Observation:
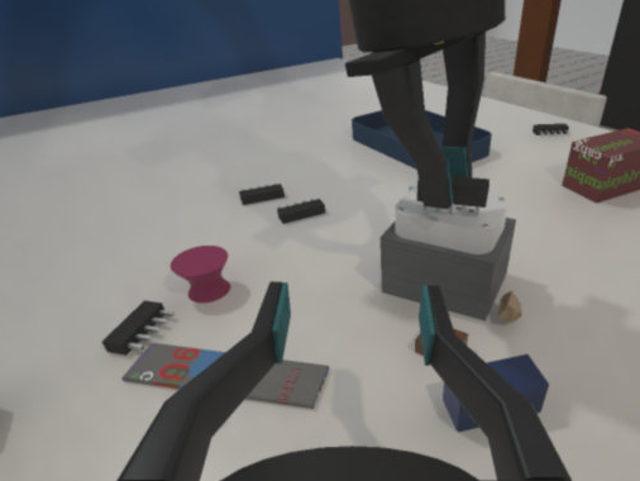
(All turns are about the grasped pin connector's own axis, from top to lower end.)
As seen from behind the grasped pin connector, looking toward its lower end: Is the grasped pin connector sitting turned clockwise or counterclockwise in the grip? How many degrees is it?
counterclockwise, 26°
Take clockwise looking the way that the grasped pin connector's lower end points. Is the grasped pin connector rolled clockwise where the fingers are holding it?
no
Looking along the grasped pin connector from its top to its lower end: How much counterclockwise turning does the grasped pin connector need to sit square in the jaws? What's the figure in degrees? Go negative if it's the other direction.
-26
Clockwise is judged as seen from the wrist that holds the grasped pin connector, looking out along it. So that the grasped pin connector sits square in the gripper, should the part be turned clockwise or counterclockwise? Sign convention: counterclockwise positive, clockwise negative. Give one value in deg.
-26
